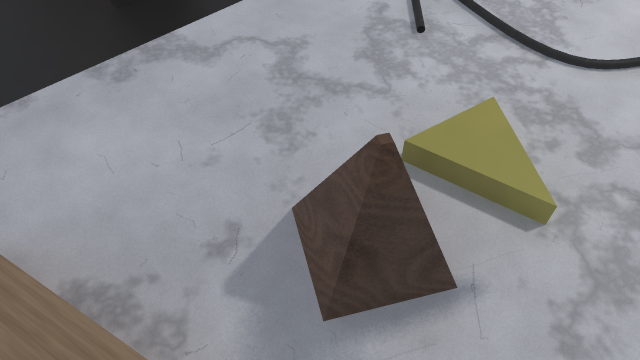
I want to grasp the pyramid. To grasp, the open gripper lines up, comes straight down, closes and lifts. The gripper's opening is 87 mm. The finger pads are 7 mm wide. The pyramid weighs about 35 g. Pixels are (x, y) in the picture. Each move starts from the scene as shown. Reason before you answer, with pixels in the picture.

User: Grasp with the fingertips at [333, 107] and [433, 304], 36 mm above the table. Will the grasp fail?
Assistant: Way in: clear.
The fingers overlap it by 24 mm from their tips.
Width at the pads: 22 mm
Once gripped, the pads press on it about 20° from head-on.
Weight: about 35 g
Center of mass: [373, 221], 1 mm horizontally from the middle of where it's gripped
The pads can hold that.
Answer: No.

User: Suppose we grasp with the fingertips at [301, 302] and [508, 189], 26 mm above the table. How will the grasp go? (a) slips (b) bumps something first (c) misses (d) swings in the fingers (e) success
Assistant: Way in: clear.
The fingers overlap it by 8 mm from their tips.
They meet a corner or a slope.
That's too steep for friction to hold.
Answer: a

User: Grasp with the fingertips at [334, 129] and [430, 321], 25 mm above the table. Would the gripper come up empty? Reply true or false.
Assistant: Way in: clear.
The fingers overlap it by 35 mm from their tips.
Width at the pads: 31 mm
Once gripped, the pads press on it about 20° from head-on.
Weight: about 35 g
Center of mass: [373, 221], 1 mm horizontally from the middle of where it's gripped
The pads can hold that.
Answer: false

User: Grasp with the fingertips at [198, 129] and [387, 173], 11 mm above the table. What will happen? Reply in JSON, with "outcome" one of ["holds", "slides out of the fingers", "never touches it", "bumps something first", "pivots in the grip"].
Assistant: Way in: a finger hits the pyramid at [396, 176].
Answer: {"outcome": "bumps something first"}

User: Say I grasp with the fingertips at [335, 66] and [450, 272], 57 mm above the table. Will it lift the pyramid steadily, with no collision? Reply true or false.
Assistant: Way in: clear.
The fingers overlap it by 3 mm from their tips.
Width at the pads: 5 mm
Once gripped, the pads press on it about 20° from head-on.
Weight: about 35 g
Center of mass: [373, 221], 1 mm horizontally from the middle of where it's gripped
The pads can hold that.
Answer: true
